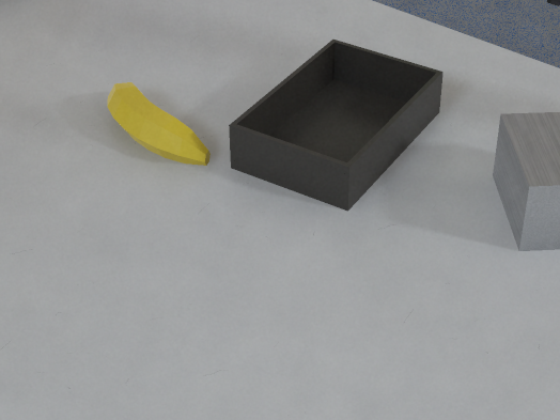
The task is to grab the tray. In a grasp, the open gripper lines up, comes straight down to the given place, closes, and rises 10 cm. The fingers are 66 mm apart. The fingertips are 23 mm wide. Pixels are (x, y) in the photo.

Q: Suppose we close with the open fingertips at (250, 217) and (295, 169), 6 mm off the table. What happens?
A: It's held firmly, and lifts cleanly.
